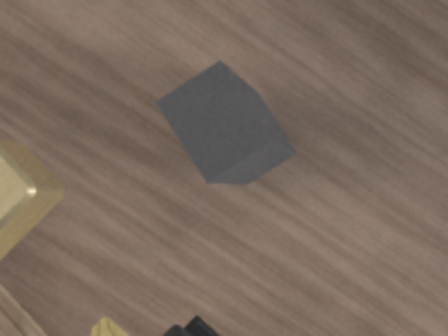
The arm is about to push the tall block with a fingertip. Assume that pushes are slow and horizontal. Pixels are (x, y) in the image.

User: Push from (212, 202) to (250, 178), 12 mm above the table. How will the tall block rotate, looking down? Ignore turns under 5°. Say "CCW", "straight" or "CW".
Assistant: CCW
